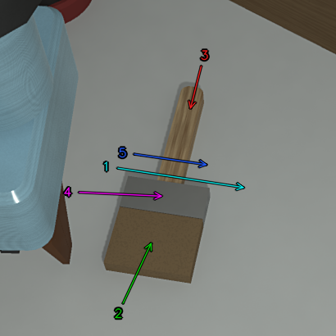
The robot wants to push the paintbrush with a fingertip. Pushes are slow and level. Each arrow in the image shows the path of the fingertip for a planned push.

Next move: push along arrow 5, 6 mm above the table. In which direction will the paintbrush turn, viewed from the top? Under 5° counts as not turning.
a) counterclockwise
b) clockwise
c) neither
b
